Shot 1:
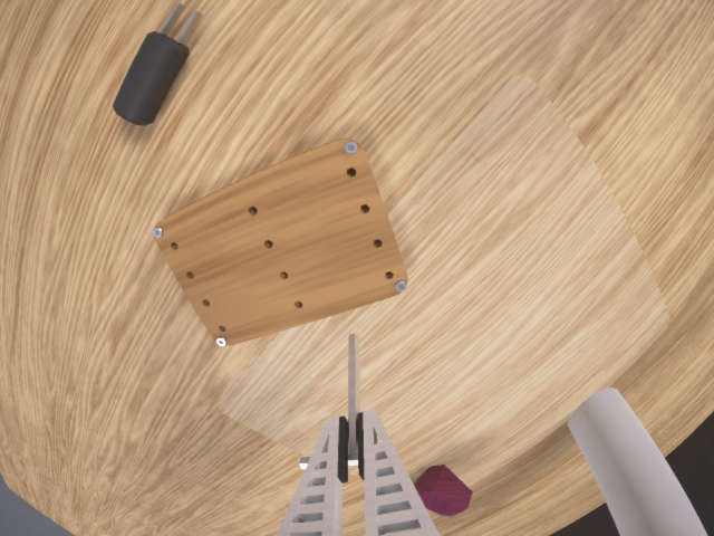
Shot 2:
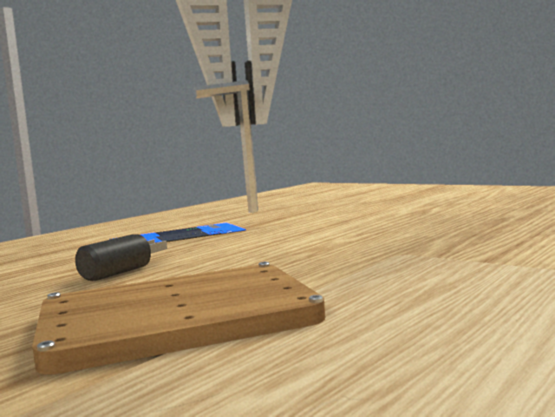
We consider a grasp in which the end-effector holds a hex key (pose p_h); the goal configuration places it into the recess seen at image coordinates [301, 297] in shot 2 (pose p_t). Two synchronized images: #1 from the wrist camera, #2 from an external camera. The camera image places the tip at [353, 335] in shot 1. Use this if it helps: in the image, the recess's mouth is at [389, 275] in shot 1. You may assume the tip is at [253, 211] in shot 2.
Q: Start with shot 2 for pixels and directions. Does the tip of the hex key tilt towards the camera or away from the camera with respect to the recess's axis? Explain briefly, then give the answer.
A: If it were straight, the hex key would be seen about 82° from end-on
It's seen about 68° from end-on
Its back end leans 82 - 68 = 14° towards the camera, so its tip points away from the camera
=> away
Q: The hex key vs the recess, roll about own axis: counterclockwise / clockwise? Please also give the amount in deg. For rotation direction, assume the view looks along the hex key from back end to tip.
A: Unclear from this view: probably between 14 degrees clockwise and 20 degrees counterclockwise. I'd look again from closer, or from another side.
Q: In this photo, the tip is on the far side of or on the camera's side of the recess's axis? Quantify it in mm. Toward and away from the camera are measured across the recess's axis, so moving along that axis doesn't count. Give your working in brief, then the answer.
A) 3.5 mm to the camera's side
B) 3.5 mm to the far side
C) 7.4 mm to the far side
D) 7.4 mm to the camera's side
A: Shot 2: tip at [253, 211], recess at [301, 297]
Shot 1: tip at [353, 335], recess at [389, 275]
Let g be the gap along the axis, d the offset away from shot 2's camera, and s the offset to the right in shot 2
s ≈ -19.3 mm
In shot 2 it looks 39.4 mm out along the axis: 0.96 g + 0.29 d + 0.01 s = 39.4
In shot 1 it looks 22.5 mm out along the axis: 0.45 g - 0.87 d + 0.18 s = 22.5
Solving: g = 43.5 mm, d = -7.4 mm
=> D
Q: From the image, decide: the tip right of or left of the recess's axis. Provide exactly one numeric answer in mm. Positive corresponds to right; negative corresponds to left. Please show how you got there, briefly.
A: Tip at [253, 211], recess at [301, 297]
Gap along the axis ≈ 43.6 mm
Pushed straight in, it lands at [260, 305]
Its miss has a component of 41.4 px left
Scale that way ≈ 2.15 px/mm
Offset = 41.4 / 2.15 = 19.3 mm
=> -19.3
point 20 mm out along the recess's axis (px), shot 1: [392, 294]
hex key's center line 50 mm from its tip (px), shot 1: [354, 444]
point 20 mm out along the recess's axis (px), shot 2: [298, 256]
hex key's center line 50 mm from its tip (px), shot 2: [243, 100]
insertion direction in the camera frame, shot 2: [0.07, 0.99, 0.14]
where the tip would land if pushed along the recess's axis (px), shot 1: [353, 288]
